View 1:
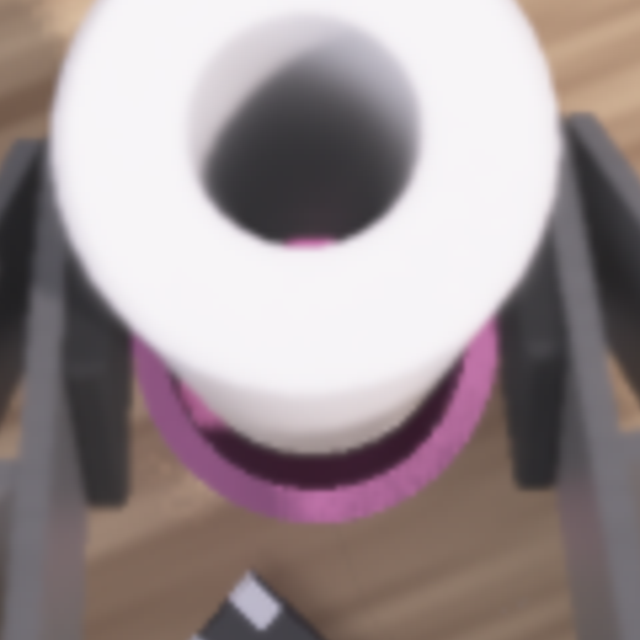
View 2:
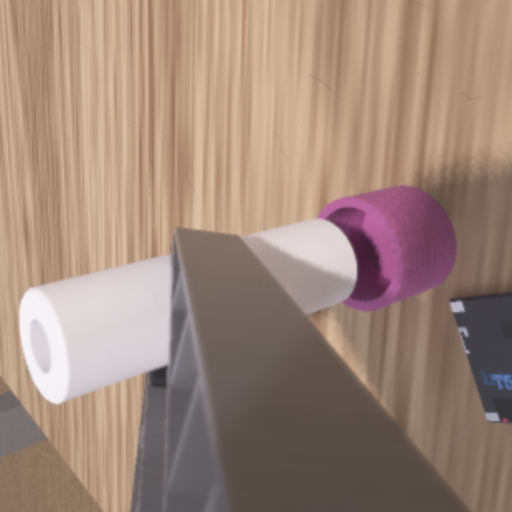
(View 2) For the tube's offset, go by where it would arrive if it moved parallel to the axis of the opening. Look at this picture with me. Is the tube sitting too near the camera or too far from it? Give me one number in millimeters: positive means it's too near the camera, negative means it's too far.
-0.6 mm
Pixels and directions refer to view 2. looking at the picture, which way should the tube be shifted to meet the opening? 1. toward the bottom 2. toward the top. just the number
1
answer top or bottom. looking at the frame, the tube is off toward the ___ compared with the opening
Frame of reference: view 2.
top
